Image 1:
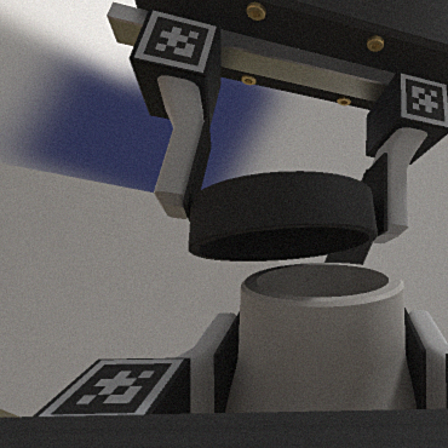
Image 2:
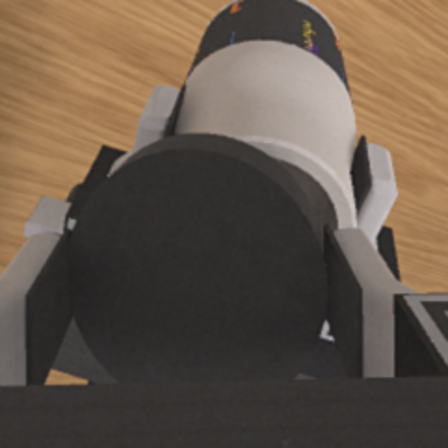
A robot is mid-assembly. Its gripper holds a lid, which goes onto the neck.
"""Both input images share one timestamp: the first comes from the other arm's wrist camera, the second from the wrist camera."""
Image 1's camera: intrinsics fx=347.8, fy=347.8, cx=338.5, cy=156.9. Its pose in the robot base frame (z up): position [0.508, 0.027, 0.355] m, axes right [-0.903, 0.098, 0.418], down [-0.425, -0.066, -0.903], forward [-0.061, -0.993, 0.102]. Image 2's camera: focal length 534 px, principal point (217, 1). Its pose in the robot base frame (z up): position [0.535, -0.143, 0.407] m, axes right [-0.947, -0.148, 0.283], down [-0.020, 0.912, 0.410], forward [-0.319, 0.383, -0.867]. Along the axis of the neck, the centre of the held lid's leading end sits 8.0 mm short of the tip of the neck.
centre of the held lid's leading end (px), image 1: (287, 247)
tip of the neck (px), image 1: (323, 277)
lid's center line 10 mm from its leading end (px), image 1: (285, 207)
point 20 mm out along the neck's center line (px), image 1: (323, 197)
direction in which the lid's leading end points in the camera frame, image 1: [0.10, 0.91, -0.40]
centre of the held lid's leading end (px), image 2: (203, 250)
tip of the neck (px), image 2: (254, 223)
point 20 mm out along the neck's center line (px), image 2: (247, 310)
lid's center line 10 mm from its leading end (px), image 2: (193, 278)
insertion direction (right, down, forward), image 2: [0.13, -0.33, 0.93]
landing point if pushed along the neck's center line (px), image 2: (209, 220)
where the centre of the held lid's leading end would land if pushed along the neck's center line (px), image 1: (286, 280)
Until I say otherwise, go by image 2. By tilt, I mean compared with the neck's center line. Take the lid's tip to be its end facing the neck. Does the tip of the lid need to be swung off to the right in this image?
No.
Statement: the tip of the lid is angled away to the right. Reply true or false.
true
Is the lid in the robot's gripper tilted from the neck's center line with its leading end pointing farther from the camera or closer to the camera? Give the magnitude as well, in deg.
18 degrees farther
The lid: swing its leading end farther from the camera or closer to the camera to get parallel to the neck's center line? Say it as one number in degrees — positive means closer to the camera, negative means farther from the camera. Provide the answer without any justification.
18
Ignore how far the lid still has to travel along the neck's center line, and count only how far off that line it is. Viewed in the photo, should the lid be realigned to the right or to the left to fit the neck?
Right
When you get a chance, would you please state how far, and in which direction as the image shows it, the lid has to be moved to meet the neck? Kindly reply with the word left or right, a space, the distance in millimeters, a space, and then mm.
right 9.2 mm
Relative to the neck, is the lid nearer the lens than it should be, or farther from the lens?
Farther
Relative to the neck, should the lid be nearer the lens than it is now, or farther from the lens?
Nearer
